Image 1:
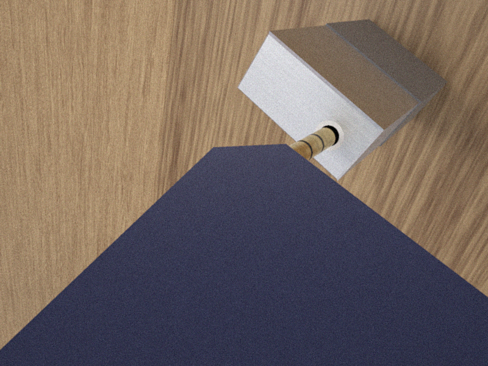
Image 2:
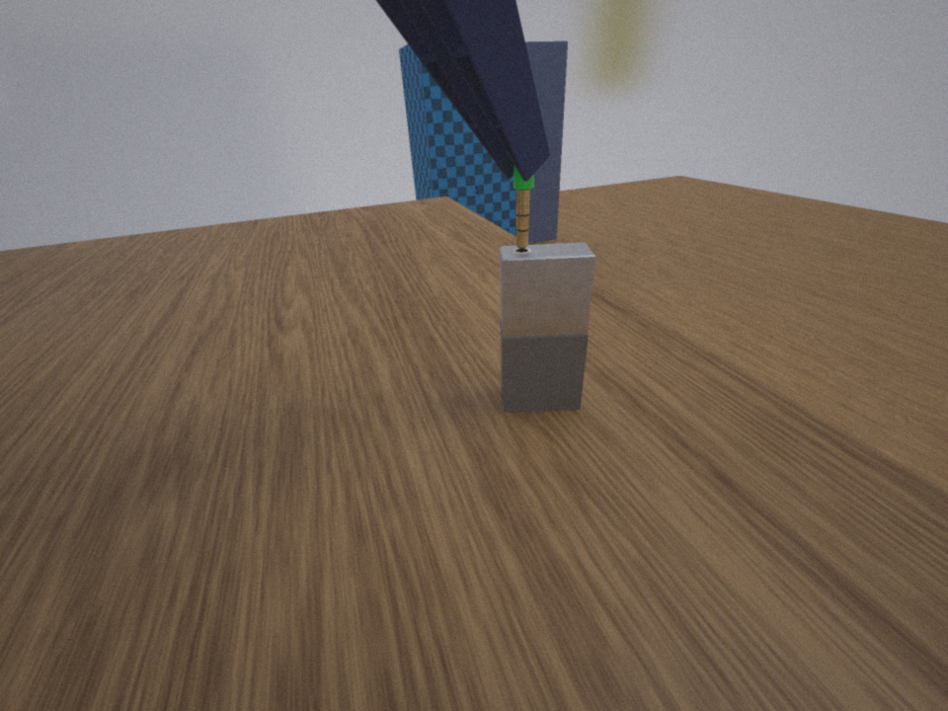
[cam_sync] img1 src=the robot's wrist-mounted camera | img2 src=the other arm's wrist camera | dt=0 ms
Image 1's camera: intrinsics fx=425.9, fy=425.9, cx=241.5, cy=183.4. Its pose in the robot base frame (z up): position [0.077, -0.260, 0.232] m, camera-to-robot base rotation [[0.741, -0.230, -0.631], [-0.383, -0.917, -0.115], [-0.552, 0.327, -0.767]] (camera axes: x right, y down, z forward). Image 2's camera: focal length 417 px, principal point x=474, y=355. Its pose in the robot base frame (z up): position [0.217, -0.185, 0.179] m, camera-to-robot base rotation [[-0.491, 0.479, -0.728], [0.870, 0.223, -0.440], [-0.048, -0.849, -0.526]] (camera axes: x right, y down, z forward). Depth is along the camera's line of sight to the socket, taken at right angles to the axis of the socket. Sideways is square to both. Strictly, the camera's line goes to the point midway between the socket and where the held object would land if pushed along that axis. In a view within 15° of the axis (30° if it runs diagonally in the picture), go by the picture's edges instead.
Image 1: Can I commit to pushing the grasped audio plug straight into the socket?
Yes. It's lined up and straight, so slide it straight in.
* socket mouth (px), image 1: x=329, y=135
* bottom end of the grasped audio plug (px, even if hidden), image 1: x=326, y=136
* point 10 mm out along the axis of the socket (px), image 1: x=315, y=143
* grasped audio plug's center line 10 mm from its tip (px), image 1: x=312, y=145
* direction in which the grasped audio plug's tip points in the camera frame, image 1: [0.57, -0.33, 0.75]
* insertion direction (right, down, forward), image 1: [0.55, -0.33, 0.77]
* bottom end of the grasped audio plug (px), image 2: x=522, y=247
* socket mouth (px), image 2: x=521, y=250
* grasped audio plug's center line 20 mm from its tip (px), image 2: x=522, y=208
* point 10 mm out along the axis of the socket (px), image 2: x=522, y=231
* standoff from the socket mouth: 0.17 cm
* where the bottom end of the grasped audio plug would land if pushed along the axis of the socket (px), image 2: x=522, y=250
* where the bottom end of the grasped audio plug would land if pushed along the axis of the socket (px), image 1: x=328, y=135
